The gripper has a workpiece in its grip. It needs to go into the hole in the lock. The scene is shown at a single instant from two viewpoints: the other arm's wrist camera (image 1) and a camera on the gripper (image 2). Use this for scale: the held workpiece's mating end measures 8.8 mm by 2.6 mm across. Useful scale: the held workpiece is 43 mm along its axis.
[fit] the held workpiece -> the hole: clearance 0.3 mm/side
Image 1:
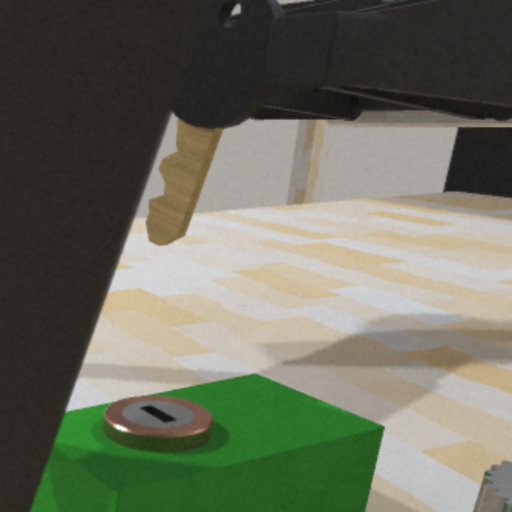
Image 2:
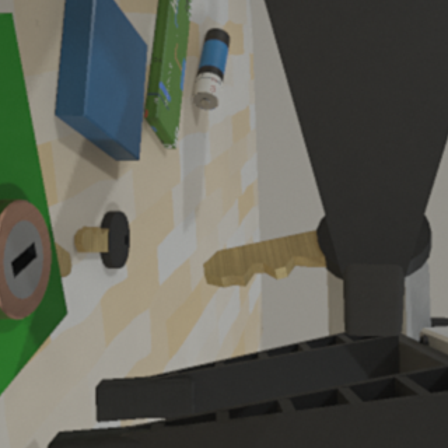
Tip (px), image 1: [158, 243]
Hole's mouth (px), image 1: [157, 413]
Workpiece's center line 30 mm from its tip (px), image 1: [215, 72]
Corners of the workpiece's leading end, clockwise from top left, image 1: [148, 241], [156, 240], [167, 245], [159, 246]
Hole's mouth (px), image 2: [24, 259]
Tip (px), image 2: [205, 274]
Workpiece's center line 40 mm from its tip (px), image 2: [413, 229]
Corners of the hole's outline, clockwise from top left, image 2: [10, 262], [34, 241], [37, 256], [13, 278]
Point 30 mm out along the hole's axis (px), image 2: [182, 261]
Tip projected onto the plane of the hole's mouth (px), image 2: [17, 271]
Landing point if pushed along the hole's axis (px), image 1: [145, 410]
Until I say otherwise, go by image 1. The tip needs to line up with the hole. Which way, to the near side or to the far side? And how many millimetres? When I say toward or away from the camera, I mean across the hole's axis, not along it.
Near side, 1.7 mm
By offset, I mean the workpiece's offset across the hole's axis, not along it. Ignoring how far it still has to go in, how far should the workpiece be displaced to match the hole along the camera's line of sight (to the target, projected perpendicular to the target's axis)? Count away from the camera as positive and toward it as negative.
-1.7 mm
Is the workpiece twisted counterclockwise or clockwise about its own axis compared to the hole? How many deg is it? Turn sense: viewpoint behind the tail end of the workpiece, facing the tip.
Counterclockwise, 17°
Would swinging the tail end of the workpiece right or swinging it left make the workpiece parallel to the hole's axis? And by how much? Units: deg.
Left, 14°
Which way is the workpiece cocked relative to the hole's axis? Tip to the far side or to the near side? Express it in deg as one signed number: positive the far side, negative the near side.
6
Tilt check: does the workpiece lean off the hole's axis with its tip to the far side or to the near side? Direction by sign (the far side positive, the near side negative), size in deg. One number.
6
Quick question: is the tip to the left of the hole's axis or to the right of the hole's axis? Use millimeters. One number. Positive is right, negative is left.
-2.7
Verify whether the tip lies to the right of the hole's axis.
No
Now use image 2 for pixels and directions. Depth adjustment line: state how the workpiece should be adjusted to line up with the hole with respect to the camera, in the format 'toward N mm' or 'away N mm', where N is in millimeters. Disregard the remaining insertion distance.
away 2.2 mm
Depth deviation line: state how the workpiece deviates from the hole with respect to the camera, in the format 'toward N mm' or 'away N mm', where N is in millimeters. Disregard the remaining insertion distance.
toward 2.2 mm
